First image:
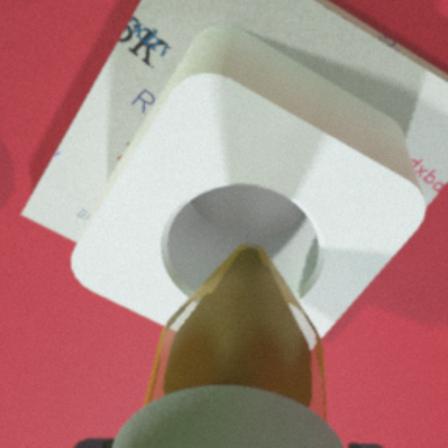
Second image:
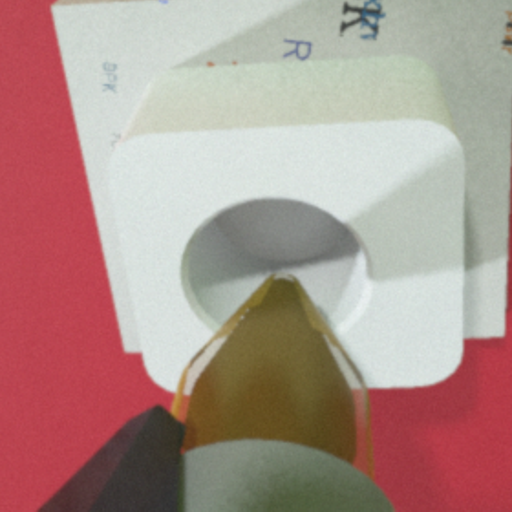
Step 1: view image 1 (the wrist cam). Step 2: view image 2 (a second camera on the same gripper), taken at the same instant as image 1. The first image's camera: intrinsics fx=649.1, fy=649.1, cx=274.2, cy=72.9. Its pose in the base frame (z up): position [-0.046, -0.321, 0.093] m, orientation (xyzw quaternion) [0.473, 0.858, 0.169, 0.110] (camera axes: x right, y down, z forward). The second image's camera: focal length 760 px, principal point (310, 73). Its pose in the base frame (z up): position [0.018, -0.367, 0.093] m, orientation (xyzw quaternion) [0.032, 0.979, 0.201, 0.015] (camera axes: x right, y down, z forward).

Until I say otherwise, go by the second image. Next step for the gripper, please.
It's lined up and straight, so guide it straight in.
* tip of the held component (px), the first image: (250, 256)
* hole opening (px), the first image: (242, 252)
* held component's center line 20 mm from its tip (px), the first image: (243, 333)
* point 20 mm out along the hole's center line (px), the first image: (234, 328)
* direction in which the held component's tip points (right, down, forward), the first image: [0.03, -0.40, 0.92]
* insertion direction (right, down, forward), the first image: [0.03, -0.39, 0.92]
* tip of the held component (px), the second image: (282, 288)
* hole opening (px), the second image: (276, 278)
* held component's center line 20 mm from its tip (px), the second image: (274, 378)
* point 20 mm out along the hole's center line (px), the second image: (268, 366)
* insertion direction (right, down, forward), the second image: [0.02, -0.39, 0.92]
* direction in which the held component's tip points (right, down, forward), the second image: [0.02, -0.40, 0.92]
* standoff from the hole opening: 1.1 mm
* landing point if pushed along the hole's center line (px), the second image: (282, 284)
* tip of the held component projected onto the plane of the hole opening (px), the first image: (250, 253)
